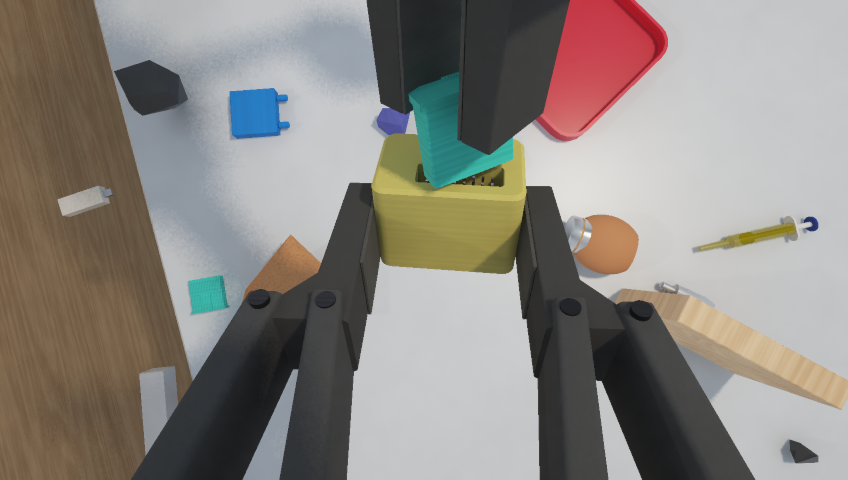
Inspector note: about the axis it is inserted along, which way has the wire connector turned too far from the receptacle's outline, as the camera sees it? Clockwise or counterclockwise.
counterclockwise
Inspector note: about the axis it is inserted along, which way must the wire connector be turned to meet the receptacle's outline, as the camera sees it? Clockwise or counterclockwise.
clockwise
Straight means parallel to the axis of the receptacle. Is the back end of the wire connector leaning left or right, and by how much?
Left, 7°
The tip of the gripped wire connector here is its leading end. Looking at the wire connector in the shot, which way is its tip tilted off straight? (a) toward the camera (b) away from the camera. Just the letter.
a
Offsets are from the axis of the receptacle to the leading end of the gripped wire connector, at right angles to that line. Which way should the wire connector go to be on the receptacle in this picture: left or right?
left
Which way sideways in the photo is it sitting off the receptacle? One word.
right
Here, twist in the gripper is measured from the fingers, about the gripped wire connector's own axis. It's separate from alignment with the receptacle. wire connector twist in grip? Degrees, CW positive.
+25°
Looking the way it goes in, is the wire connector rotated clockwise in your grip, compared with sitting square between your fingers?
Yes
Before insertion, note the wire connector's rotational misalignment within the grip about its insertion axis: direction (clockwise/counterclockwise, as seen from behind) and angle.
Clockwise, 25°
